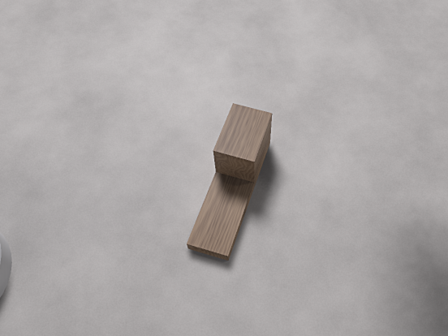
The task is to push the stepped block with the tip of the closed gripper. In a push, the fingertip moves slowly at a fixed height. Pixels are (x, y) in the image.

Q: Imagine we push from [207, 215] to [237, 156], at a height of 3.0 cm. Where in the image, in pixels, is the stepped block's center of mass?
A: [238, 163]

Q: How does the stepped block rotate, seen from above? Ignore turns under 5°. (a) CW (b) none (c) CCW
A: b
